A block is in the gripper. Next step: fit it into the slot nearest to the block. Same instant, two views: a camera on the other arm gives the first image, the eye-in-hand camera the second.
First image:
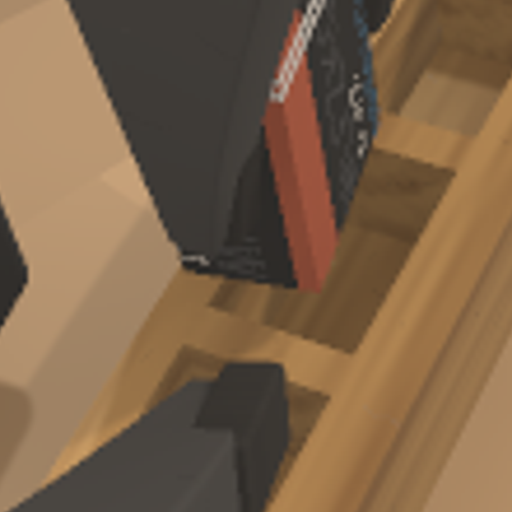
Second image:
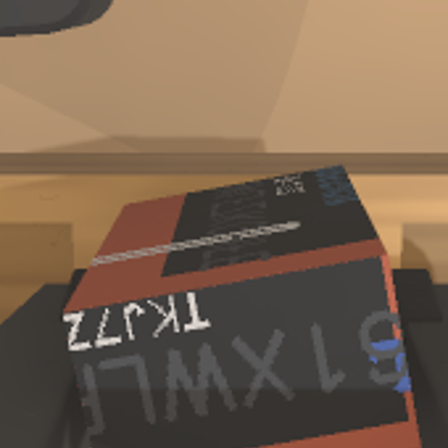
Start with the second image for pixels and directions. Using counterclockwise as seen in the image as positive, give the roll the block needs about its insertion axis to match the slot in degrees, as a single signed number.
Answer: -10
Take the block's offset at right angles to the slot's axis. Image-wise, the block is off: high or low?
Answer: High
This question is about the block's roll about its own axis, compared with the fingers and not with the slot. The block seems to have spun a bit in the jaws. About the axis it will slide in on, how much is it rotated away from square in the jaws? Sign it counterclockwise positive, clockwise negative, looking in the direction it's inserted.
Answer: 10°
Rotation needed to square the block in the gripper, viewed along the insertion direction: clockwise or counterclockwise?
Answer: Clockwise
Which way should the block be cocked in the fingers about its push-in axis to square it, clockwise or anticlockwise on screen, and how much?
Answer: clockwise, 10°
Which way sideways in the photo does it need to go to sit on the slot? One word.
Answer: left
